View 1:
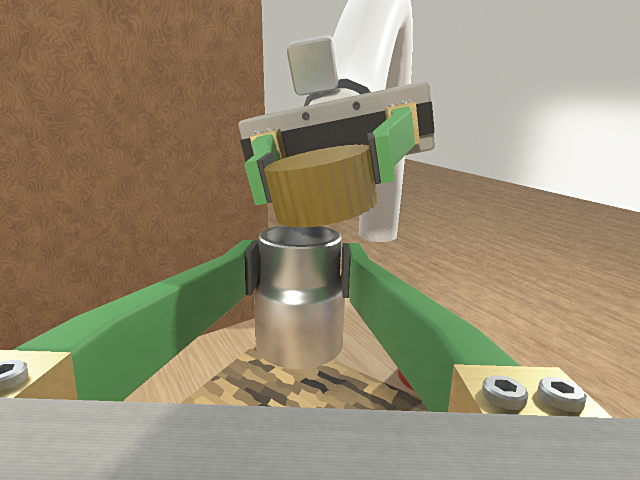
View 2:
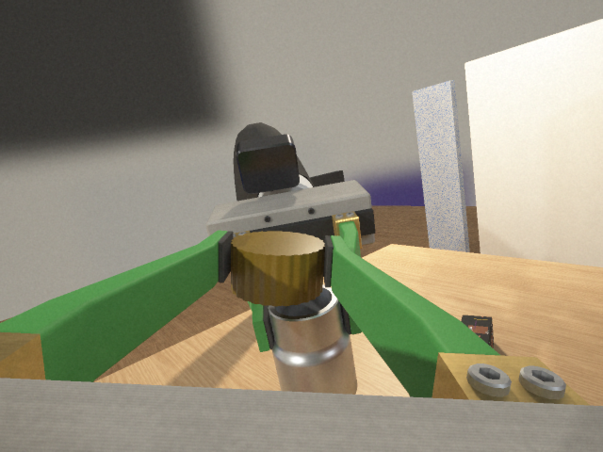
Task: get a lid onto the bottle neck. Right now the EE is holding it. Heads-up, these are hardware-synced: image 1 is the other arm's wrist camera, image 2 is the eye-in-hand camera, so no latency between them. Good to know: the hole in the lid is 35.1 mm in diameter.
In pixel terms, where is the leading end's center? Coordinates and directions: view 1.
(326, 208)
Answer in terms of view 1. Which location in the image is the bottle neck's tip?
(300, 234)
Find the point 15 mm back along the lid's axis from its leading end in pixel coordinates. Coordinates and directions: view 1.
(319, 171)
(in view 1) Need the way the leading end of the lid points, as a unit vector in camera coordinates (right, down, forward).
[0.20, 0.92, 0.35]
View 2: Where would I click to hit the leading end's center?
(277, 286)
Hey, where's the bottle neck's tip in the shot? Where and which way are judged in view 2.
(303, 299)
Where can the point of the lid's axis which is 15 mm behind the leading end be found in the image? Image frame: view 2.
(278, 254)
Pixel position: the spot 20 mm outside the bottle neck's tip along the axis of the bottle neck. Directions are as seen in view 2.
(295, 260)
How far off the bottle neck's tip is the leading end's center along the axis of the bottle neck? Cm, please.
1.0 cm
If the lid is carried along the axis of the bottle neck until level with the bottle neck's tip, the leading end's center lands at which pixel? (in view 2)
(281, 306)
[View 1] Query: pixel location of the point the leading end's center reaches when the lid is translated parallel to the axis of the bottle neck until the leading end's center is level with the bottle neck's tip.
(325, 233)
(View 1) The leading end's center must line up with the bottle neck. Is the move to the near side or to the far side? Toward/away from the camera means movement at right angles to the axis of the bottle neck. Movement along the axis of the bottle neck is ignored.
near side
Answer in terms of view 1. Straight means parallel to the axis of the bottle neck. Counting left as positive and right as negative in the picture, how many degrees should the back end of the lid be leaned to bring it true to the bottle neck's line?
-13°
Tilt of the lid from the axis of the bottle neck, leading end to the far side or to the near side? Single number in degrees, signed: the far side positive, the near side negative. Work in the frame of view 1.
4
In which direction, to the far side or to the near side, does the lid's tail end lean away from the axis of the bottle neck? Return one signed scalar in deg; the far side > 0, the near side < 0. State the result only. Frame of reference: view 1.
-4
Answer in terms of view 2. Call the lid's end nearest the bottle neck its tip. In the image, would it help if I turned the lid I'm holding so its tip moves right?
Yes
